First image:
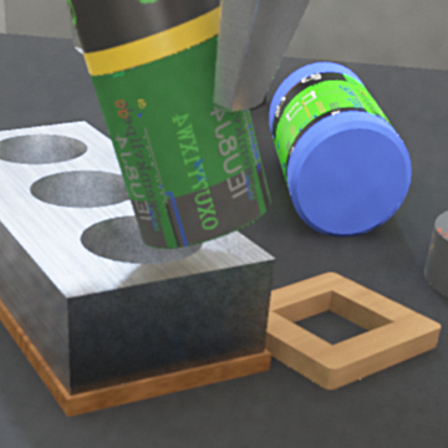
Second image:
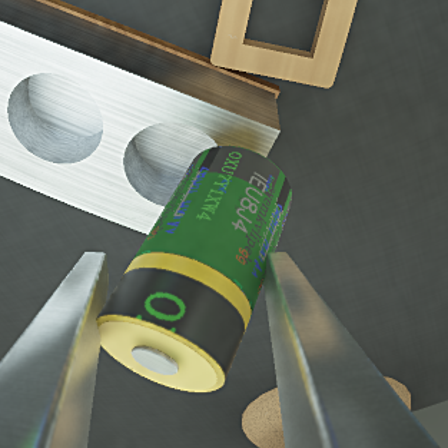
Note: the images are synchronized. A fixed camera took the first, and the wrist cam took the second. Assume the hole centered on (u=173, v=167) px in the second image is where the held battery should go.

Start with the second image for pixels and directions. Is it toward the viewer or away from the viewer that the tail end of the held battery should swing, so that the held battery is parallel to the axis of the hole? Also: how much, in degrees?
11° toward
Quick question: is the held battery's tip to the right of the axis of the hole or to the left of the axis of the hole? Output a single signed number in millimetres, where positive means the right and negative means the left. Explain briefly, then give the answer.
Leading end at (239, 187), hole at (173, 167)
Gap along the axis ≈ 10.6 mm
Pushed straight in, it lands at (239, 168)
Its miss has a component of 65.6 px to the right
Scale that way ≈ 3.09 px/mm
Offset = 65.6 / 3.09 = 21.2 mm
=> 21.2
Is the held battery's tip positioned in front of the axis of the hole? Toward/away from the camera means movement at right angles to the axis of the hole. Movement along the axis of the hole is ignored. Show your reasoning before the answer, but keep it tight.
The second image: leading end at (239, 187), hole at (173, 167)
The first image: leading end at (206, 221), hole at (141, 238)
Let g be the gap along the axis, d the offset away from the second image's camera, and s the offset to the right in the second image
s ≈ 21.2 mm
In the second image it looks 1.7 mm out along the axis: 0.56 g + 0.82 d - 0.1 s = 1.7
In the first image it looks 4.3 mm out along the axis: 0.92 g - 0.25 d - 0.29 s = 4.3
Solving: g = 10.6 mm, d = -2.6 mm
=> yes
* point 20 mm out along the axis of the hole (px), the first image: (143, 164)
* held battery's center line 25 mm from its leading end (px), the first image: (178, 121)
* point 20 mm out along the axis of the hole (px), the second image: (165, 204)
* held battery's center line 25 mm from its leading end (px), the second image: (211, 247)
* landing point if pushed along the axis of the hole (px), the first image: (203, 260)
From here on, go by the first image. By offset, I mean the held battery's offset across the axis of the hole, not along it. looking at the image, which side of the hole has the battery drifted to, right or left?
right
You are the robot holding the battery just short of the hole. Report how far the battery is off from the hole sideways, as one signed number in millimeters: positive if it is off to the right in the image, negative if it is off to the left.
+16.5 mm
